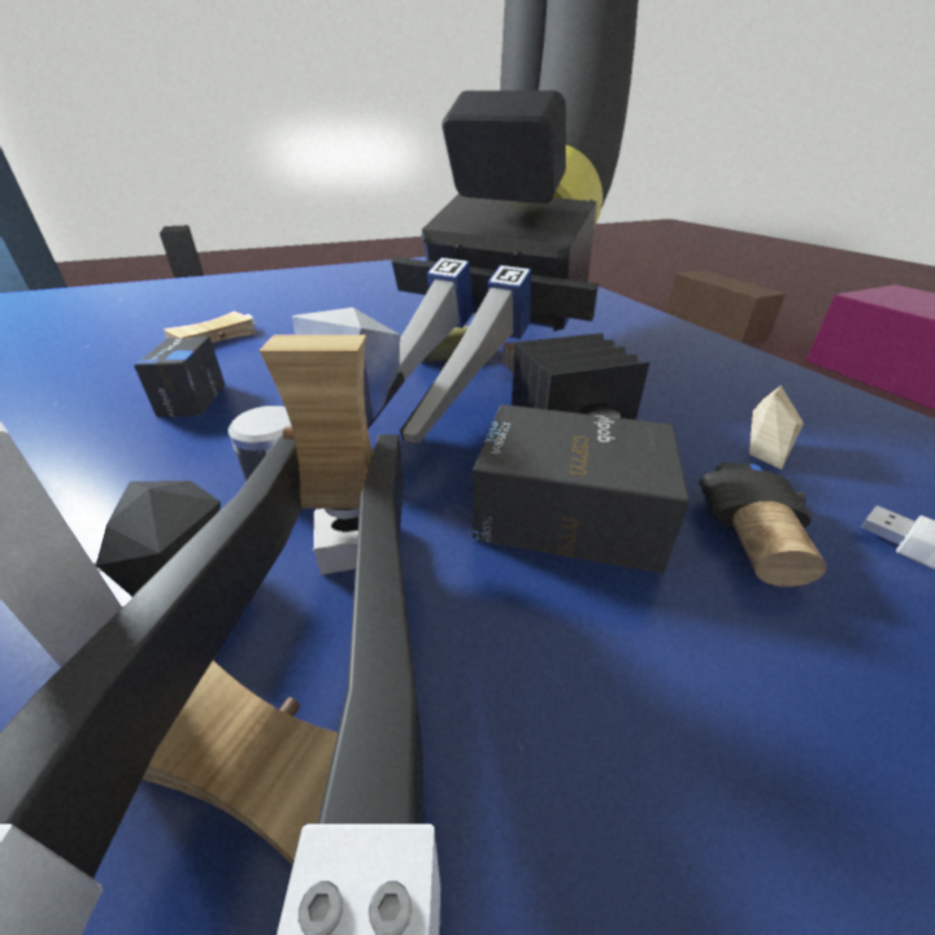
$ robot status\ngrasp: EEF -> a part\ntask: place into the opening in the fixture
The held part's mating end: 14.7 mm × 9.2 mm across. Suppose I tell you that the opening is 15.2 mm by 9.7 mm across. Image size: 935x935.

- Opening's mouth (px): [353, 522]

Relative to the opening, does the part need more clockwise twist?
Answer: No.

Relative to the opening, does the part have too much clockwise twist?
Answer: Yes.

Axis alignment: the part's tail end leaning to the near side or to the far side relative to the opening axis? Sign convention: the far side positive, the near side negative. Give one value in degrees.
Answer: 0.0
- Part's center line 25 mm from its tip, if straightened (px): [334, 447]
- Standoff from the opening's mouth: 7.4 mm
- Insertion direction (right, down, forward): [0.00, 0.82, 0.58]
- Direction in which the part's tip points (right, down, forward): [0.00, 0.82, 0.58]
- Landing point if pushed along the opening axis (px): [350, 526]
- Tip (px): [346, 509]
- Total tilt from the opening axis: 0.0°
